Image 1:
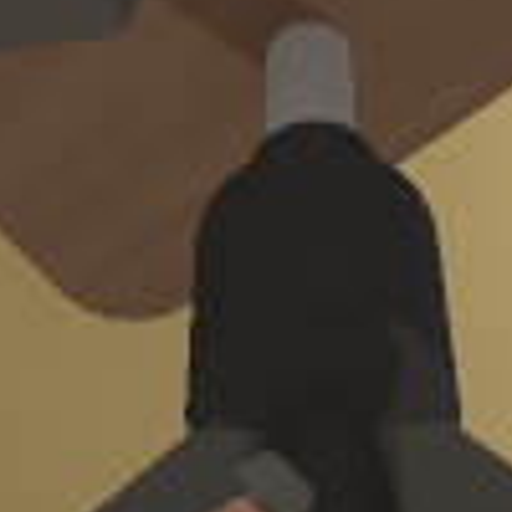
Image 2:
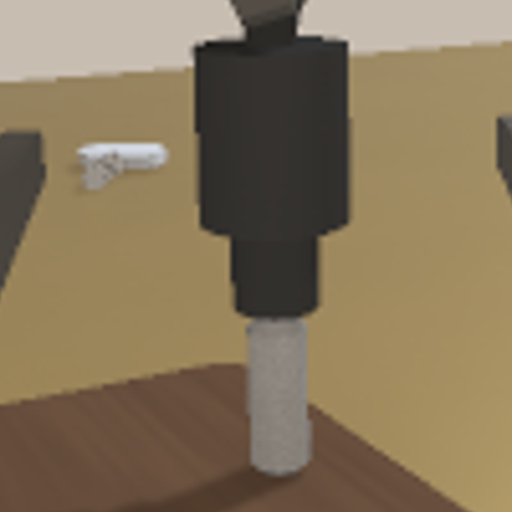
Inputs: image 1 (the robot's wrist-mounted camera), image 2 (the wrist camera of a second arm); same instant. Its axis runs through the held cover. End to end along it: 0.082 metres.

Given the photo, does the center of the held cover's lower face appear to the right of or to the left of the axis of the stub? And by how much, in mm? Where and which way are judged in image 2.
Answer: 0.0 mm
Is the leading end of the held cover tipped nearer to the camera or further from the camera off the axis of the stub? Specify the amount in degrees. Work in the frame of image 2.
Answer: 0°
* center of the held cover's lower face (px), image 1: (314, 178)
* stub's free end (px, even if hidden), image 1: (311, 172)
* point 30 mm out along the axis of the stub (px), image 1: (316, 346)
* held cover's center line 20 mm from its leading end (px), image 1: (318, 291)
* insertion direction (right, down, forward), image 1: [-0.01, -0.54, 0.84]
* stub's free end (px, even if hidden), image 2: (276, 315)
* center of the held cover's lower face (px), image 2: (276, 306)
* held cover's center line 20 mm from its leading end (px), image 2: (273, 175)
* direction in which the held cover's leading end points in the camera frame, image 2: [0.03, 0.99, 0.13]
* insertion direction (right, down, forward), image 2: [0.03, 0.99, 0.13]
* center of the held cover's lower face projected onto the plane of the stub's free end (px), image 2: (276, 314)
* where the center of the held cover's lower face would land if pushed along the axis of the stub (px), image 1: (314, 171)
